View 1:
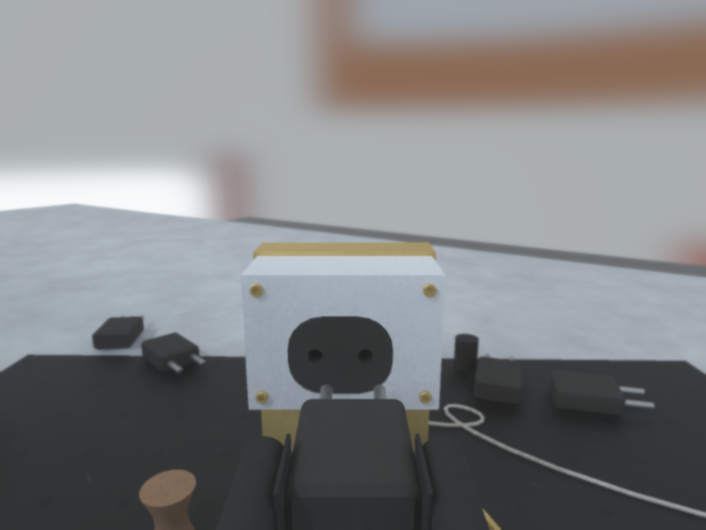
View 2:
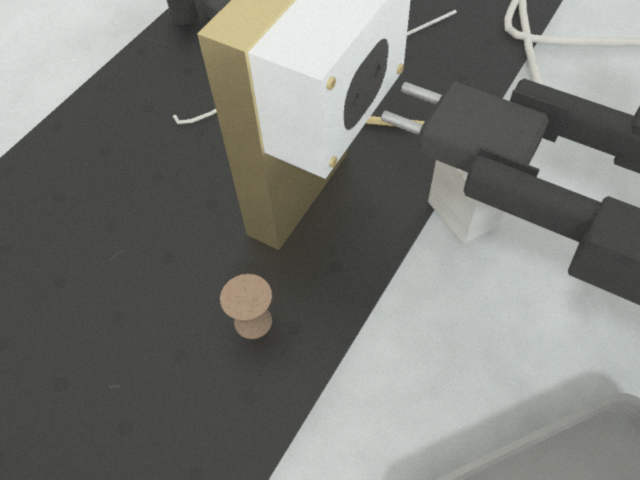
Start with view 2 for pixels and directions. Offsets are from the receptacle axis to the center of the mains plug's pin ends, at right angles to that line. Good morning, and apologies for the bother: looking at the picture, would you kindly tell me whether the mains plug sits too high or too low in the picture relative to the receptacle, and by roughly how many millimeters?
Too low, by 2.2 mm
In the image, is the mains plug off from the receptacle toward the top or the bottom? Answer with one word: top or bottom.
bottom
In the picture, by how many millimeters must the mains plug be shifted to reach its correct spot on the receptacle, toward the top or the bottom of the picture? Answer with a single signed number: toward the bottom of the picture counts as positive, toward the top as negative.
-2.2 mm
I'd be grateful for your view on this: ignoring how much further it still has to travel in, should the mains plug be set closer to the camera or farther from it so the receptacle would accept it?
closer
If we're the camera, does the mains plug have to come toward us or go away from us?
toward us
